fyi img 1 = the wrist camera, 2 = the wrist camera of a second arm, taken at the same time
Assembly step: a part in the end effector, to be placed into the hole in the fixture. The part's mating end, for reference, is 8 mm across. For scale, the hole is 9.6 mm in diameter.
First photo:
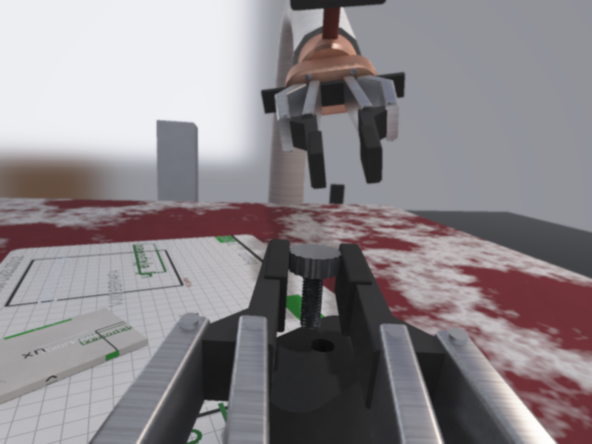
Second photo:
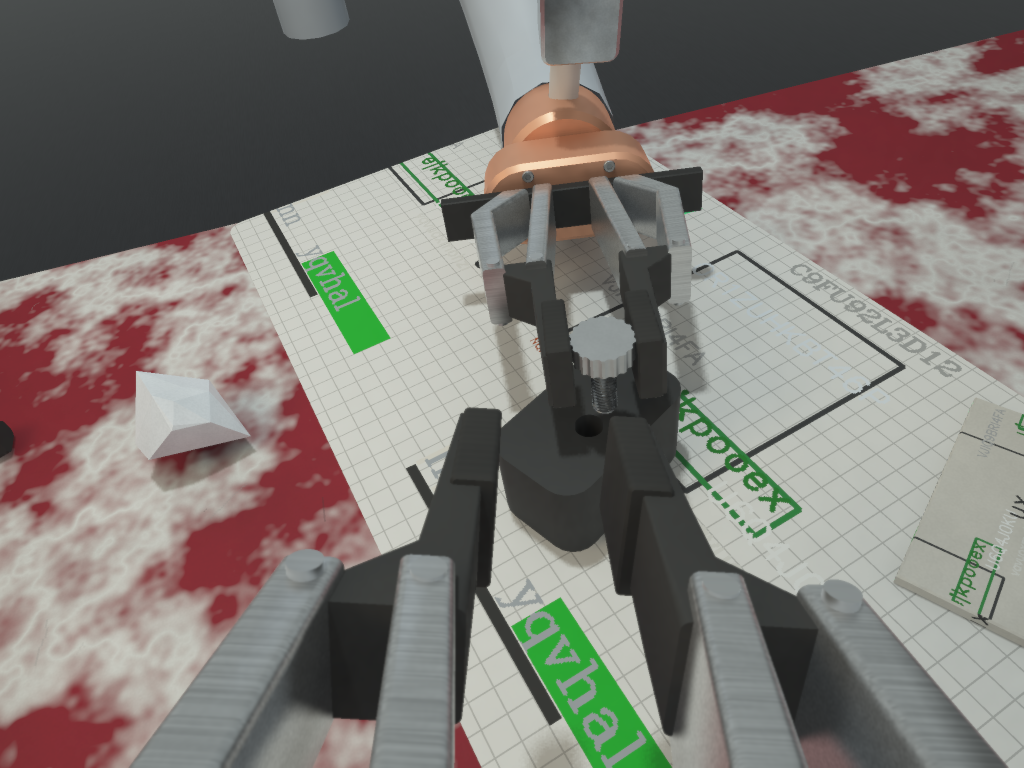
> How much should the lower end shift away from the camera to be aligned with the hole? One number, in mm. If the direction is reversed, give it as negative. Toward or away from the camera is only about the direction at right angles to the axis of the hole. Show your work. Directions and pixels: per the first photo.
The first photo: lower end at [309, 324], hole at [322, 345]
The second photo: lower end at [604, 405], hole at [588, 425]
Let g be the gap along the axis, d the offset away from the first photo's camera, and s the offset to the right in the first photo
s ≈ -5.4 mm
In the first photo it looks 6.9 mm out along the axis: 0.86 g + 0.51 d + 0.01 s = 6.9
In the second photo it looks 6.2 mm out along the axis: 0.64 g - 0.77 d + 0.02 s = 6.2
Solving: g = 8.7 mm, d = -1.0 mm
=> 1.0

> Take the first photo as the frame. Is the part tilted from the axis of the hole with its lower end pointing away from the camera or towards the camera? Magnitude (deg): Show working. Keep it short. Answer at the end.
If it were straight, the part would be seen about 62° from end-on
It's seen about 62° from end-on
Its top leans 62 - 62 = 0°
=> 0 degrees
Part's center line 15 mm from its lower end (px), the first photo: [312, 287]
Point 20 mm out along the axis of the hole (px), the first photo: [326, 297]
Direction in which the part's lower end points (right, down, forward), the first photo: [-0.06, 0.98, 0.21]
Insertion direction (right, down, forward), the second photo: [0.11, 0.69, 0.71]
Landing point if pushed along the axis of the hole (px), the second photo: [605, 422]
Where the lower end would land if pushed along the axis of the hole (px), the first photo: [308, 345]
